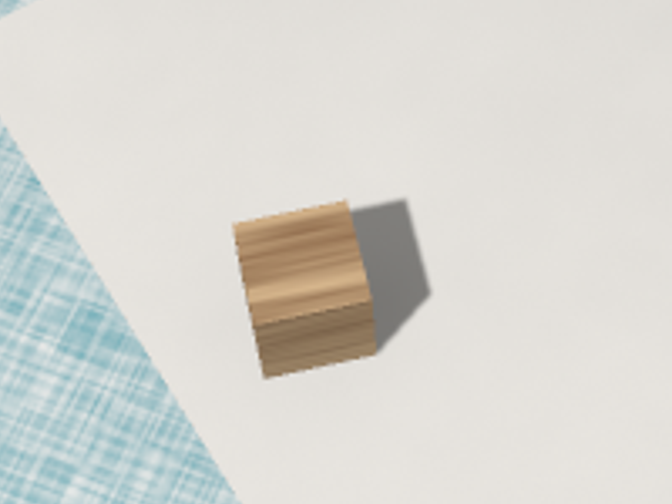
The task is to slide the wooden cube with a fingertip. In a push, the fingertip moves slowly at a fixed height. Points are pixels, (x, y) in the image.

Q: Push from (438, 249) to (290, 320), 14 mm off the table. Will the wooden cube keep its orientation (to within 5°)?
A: No
